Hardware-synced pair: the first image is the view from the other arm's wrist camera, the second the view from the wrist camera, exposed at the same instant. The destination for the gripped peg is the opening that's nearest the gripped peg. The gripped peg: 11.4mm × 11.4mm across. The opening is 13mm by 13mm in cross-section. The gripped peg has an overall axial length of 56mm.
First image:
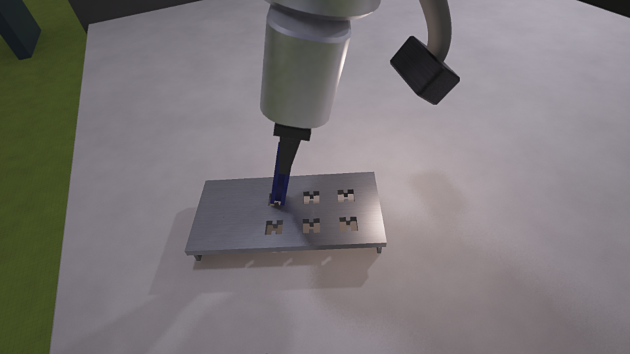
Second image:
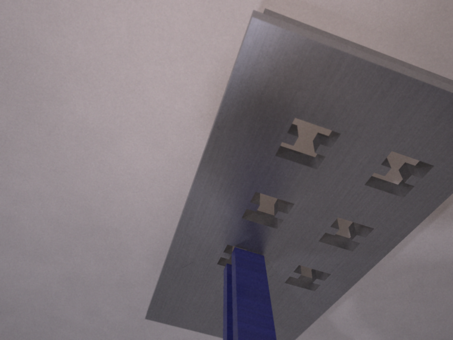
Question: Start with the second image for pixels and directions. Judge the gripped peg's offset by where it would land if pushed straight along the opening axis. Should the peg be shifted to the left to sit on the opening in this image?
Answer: Yes

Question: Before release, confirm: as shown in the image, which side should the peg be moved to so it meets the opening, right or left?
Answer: Left

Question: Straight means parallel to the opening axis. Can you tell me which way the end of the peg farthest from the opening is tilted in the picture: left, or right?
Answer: Right

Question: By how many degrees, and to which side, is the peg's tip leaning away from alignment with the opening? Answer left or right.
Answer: 5 degrees, left

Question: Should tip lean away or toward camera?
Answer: toward
